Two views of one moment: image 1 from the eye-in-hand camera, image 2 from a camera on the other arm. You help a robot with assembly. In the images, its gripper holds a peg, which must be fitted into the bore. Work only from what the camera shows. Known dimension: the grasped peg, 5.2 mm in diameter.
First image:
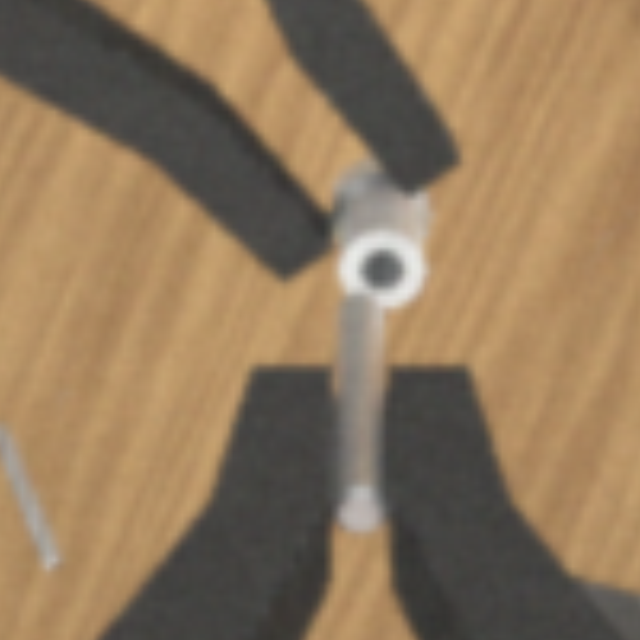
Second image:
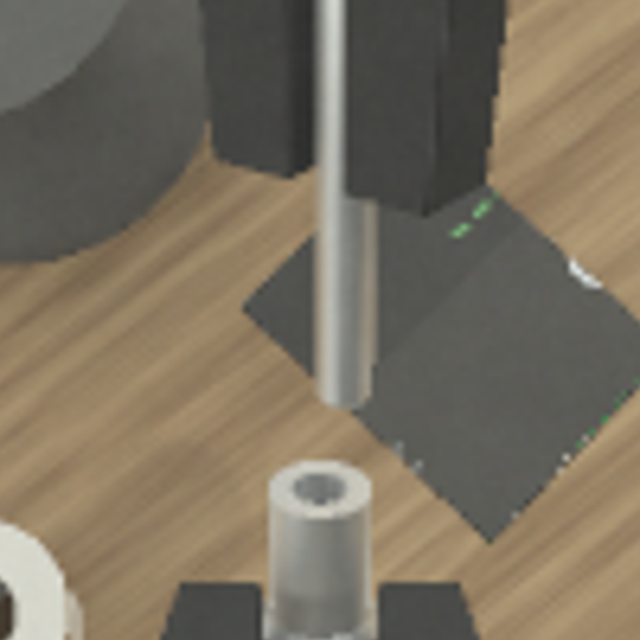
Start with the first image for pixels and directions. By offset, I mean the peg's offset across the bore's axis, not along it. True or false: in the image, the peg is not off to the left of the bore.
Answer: False
